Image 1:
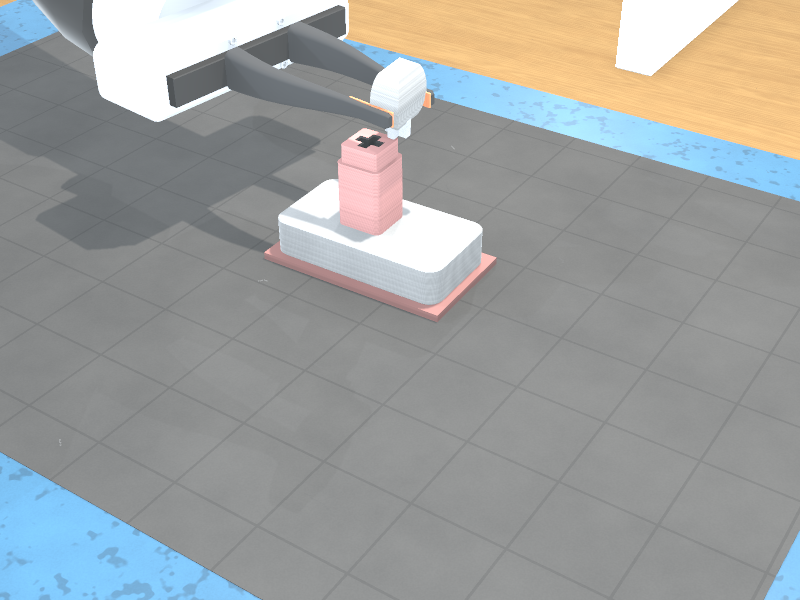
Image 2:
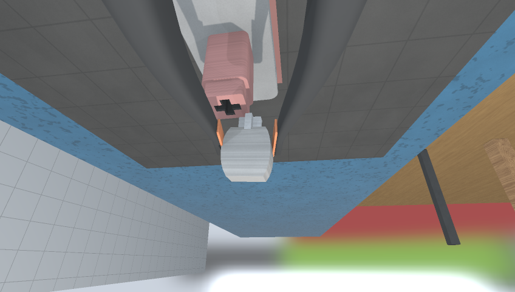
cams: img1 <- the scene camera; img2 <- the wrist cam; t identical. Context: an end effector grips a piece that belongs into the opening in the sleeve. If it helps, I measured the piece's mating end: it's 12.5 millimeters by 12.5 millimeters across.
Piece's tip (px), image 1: [397, 133]
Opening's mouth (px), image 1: [369, 141]
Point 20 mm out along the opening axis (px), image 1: [368, 103]
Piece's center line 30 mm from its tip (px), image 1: [398, 78]
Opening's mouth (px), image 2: [227, 107]
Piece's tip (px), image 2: [250, 118]
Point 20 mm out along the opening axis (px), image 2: [225, 140]
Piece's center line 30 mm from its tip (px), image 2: [247, 169]
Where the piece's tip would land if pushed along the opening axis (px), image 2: [250, 115]
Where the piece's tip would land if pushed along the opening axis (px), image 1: [397, 136]
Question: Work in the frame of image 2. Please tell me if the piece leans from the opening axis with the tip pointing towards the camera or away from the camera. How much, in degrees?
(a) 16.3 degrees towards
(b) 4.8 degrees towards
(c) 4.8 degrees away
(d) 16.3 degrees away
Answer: b
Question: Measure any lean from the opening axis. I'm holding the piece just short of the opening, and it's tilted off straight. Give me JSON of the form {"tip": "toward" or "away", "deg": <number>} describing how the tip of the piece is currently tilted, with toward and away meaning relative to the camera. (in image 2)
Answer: {"tip": "toward", "deg": 4.8}
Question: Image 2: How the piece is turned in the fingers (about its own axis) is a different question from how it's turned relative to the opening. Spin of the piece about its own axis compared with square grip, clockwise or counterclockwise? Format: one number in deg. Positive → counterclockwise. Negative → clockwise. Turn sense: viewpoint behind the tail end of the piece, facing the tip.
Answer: 8.6
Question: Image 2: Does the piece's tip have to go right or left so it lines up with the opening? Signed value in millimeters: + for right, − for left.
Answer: -13
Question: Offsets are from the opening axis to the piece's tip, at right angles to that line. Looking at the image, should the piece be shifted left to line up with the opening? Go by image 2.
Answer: Yes
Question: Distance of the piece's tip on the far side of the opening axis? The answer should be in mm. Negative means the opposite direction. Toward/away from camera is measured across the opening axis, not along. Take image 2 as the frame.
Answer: 6
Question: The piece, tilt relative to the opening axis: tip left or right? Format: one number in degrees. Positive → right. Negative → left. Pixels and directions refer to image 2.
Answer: 2.5
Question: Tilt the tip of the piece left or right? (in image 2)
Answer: Left
